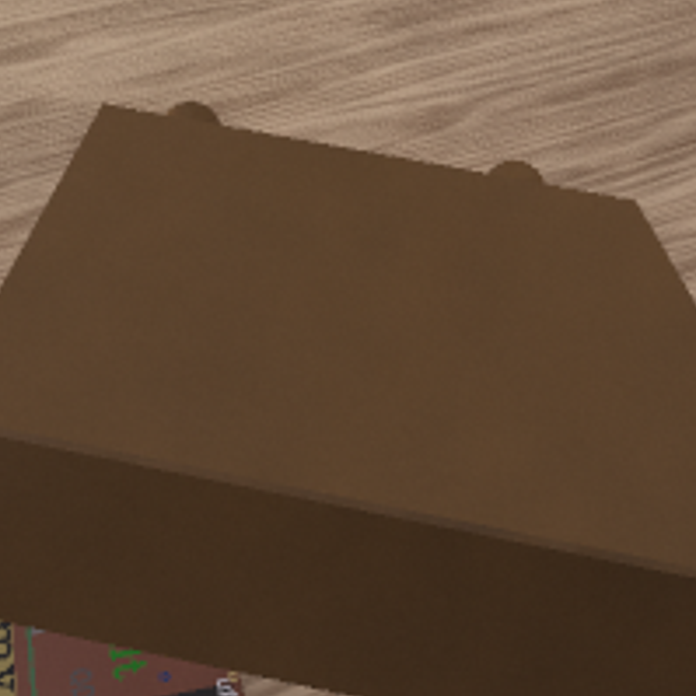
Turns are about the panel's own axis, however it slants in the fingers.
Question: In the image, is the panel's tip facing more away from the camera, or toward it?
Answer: away
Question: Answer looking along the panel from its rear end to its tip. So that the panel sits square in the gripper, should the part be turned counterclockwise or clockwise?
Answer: counterclockwise
